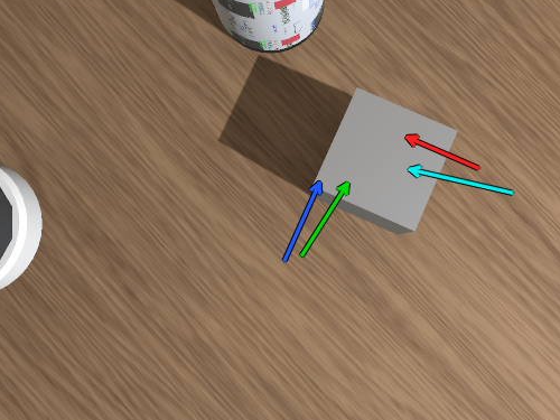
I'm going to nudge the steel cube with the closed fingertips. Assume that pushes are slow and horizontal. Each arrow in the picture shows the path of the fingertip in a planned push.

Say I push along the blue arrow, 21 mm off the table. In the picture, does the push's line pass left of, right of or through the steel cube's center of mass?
Left of it

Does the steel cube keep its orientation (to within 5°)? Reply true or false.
false
